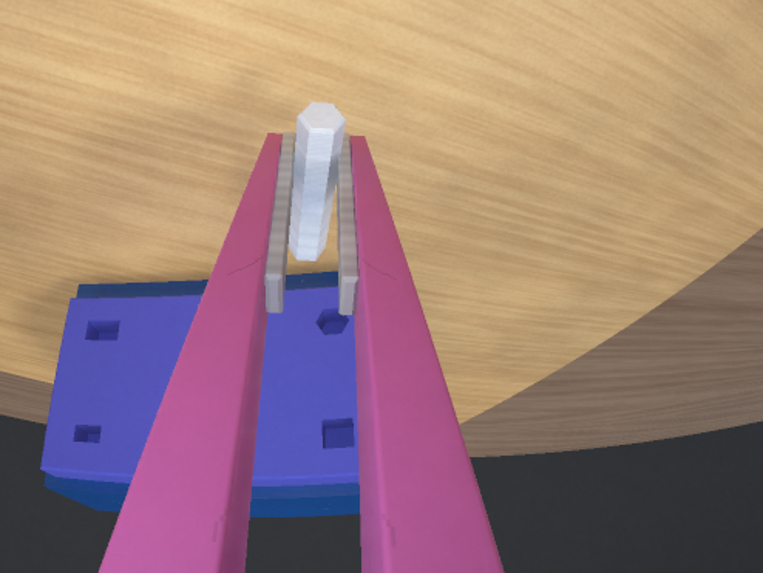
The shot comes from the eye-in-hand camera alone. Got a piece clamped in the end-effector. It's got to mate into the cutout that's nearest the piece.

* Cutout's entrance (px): (332, 321)
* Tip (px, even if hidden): (306, 247)
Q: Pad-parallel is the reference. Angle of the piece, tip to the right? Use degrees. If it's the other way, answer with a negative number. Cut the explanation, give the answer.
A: -3.2
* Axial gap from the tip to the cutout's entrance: 37.9 mm
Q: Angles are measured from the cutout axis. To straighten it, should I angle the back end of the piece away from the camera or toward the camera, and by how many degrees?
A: Away from the camera, 2.6 degrees
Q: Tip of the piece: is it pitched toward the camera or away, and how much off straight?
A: Away, 2.6°
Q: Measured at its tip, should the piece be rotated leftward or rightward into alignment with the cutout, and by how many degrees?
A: Rightward, 9.8°
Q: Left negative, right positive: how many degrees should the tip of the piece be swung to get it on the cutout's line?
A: 9.8°
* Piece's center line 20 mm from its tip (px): (314, 182)
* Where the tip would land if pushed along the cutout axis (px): (324, 332)
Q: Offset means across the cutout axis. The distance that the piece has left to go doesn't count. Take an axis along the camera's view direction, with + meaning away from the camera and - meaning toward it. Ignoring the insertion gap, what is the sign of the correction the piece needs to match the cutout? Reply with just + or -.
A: +
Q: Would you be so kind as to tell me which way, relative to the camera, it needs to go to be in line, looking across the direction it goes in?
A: Away from the camera
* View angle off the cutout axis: 26.5°
